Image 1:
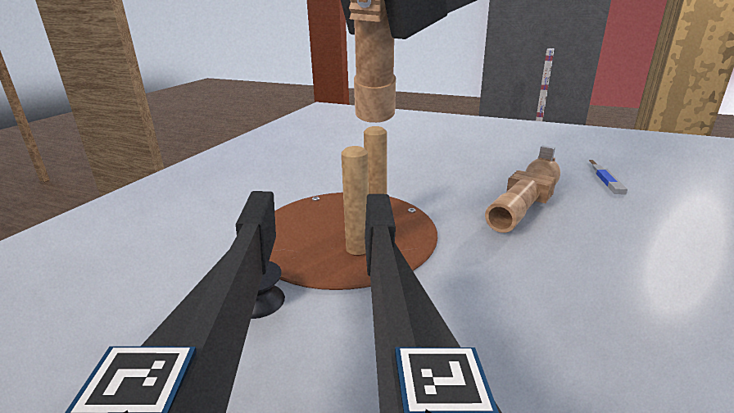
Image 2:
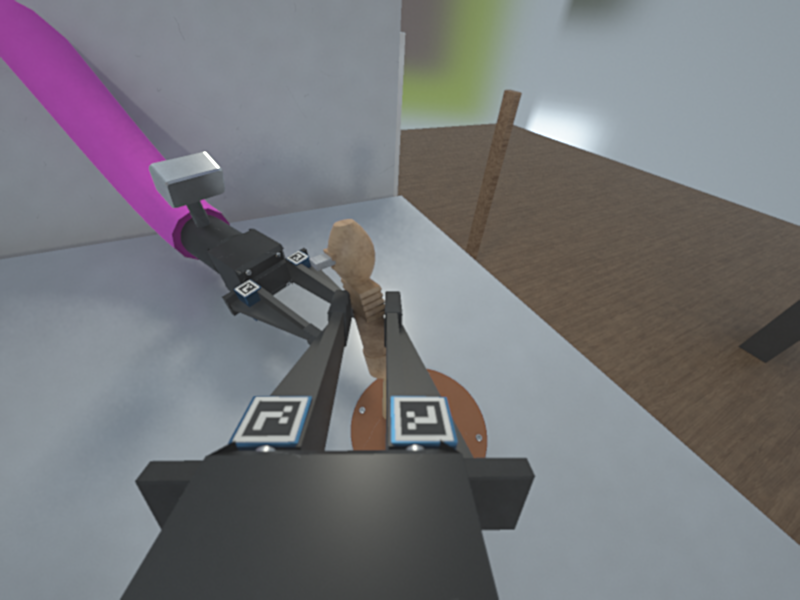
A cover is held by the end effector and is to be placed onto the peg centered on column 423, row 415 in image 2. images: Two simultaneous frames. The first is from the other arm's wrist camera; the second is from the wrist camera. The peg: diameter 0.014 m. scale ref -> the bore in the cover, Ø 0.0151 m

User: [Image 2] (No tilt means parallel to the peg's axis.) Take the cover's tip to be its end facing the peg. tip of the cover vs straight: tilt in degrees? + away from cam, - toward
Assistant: -9°
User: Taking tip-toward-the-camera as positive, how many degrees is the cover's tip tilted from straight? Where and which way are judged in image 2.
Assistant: 9 degrees
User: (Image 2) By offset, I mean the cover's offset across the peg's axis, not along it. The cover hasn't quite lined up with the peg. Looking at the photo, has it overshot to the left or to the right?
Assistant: It has overshot to the left.
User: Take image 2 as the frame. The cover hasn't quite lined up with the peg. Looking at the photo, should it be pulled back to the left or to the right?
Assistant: It should be pulled back to the right.
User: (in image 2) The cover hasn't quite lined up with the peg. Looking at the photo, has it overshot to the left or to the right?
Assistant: It has overshot to the left.
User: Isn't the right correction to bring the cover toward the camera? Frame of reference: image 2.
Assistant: Yes
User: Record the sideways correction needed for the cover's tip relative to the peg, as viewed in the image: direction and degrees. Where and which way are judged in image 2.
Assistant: Left, 13°
